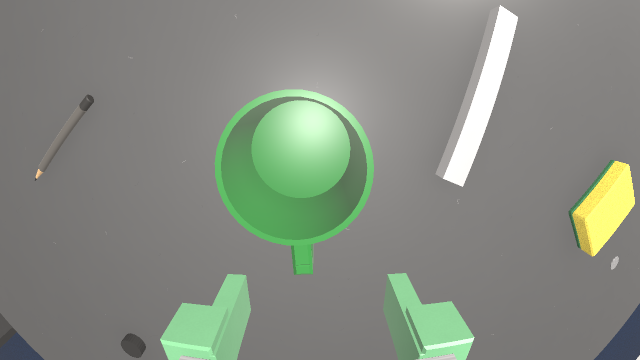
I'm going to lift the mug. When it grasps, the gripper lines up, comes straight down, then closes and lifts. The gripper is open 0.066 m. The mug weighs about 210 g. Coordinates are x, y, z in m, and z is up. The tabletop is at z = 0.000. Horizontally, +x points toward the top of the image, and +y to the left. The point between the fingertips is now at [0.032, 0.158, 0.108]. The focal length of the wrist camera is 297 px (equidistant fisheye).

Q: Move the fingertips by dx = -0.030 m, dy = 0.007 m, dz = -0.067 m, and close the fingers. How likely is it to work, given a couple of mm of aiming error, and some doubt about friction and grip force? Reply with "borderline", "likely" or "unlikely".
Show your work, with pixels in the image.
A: Open fingertips: [261, 273] and [352, 273]
Their height above the table: 0.041 m
Way in: clear.
Between the pads: nothing. They close 0.004 m to the side of it.
Answer: unlikely

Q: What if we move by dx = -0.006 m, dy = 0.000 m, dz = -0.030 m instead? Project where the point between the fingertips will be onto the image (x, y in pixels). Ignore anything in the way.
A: [316, 272]

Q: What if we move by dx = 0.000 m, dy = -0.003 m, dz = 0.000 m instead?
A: [322, 294]

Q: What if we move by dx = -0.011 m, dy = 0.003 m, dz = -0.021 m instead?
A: [311, 288]

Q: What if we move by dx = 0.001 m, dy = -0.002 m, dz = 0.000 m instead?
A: [321, 292]

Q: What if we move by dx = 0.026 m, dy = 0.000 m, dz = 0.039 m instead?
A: [317, 299]

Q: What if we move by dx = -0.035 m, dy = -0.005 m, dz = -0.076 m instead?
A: [323, 273]

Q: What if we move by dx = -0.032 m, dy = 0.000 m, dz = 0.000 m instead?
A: [317, 341]

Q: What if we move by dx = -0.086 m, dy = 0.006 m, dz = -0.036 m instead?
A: [308, 357]
